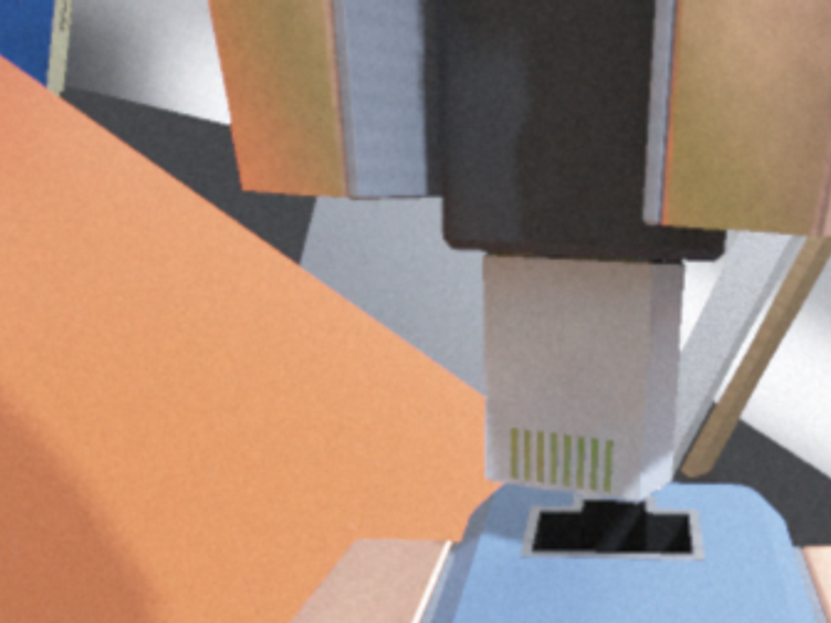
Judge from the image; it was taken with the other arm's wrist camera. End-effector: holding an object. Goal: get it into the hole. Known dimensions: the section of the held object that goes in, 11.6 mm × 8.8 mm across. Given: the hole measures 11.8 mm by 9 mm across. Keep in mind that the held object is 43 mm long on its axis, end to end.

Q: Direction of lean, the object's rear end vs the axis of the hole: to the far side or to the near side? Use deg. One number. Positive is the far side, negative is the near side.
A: 11
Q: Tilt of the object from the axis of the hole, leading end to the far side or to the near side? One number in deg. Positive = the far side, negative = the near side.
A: -11
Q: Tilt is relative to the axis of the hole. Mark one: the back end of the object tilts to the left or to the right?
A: right
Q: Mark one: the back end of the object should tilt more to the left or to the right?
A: left
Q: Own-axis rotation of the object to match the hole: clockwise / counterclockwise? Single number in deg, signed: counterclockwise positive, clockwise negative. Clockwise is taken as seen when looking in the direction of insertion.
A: 21
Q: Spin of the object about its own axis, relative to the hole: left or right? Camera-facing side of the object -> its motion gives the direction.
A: left
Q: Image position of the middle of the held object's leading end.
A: [579, 482]
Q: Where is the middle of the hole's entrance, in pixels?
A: [613, 532]
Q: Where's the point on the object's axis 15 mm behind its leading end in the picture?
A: [586, 256]
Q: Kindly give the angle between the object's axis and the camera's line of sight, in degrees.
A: 76
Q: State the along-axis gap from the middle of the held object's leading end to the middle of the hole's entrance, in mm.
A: 4.5
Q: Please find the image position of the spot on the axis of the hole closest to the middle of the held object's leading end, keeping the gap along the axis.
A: [614, 476]
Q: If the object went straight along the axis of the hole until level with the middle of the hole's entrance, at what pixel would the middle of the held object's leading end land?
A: [580, 538]
